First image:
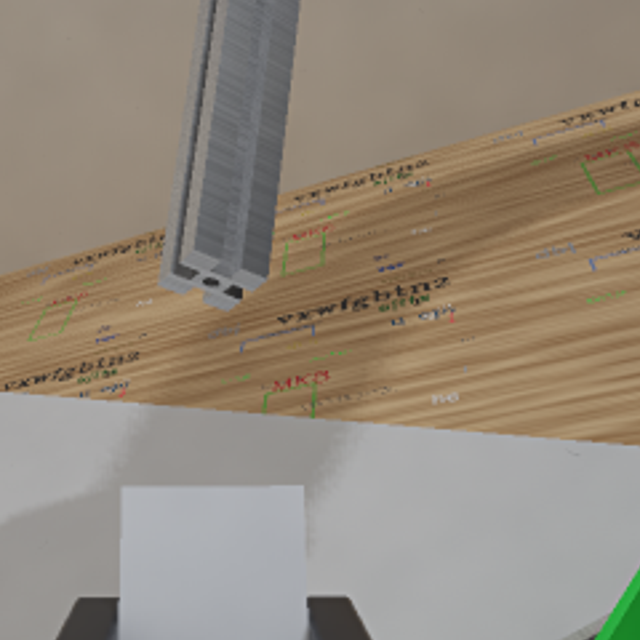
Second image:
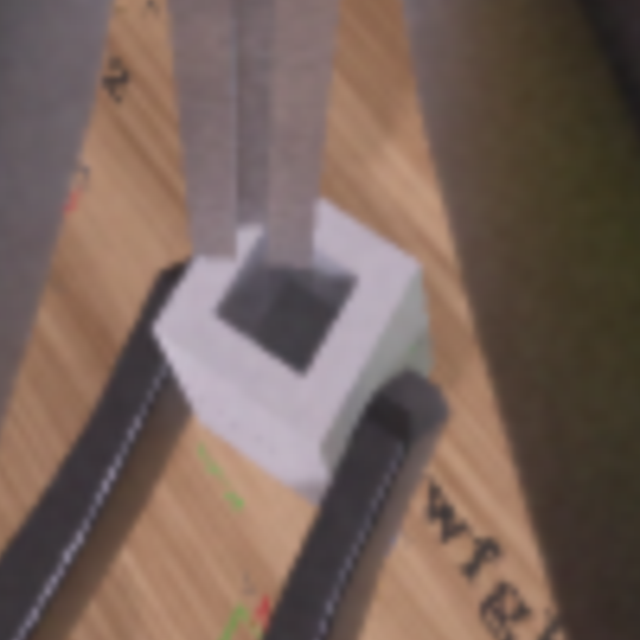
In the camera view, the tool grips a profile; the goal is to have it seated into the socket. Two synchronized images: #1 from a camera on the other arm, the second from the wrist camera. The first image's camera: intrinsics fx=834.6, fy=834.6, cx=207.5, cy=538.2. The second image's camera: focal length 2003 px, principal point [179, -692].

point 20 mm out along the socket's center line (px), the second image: [266, 230]
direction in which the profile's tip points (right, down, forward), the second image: [0.03, 0.61, 0.80]
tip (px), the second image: [256, 199]
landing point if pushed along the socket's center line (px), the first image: [212, 509]
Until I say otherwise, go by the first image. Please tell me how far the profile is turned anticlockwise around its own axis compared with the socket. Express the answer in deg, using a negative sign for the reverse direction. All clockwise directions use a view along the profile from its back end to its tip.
28
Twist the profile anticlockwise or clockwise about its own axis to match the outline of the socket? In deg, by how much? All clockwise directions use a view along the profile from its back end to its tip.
clockwise, 28°
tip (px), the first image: [211, 282]
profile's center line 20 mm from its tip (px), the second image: [256, 134]
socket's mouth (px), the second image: [286, 295]
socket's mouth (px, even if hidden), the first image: [212, 509]
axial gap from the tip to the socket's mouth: 28.6 mm
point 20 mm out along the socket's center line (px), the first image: [212, 347]
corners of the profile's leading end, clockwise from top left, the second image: [203, 132], [318, 144], [310, 269], [192, 256]
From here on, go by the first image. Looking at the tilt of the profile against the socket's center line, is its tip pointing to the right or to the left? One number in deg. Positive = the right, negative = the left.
-7
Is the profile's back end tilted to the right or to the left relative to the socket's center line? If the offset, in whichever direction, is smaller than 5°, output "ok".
right
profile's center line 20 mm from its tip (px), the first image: [230, 140]
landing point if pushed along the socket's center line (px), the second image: [286, 295]
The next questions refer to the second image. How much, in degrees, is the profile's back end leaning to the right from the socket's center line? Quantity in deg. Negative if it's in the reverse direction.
4
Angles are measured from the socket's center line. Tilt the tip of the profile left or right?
Right
